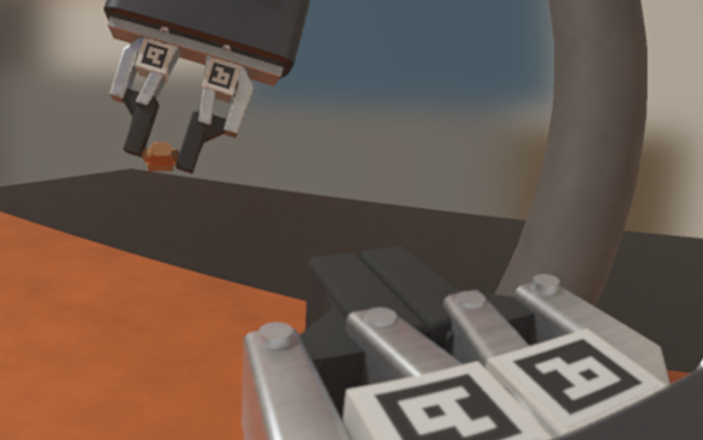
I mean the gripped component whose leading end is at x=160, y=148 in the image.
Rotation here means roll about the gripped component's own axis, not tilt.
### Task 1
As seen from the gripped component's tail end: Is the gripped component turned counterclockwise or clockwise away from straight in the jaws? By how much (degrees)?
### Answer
18 degrees clockwise

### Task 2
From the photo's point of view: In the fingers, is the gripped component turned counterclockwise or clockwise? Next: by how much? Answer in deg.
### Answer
18 degrees counterclockwise

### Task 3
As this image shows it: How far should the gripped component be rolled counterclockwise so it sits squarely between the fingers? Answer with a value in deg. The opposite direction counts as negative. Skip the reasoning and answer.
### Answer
-18
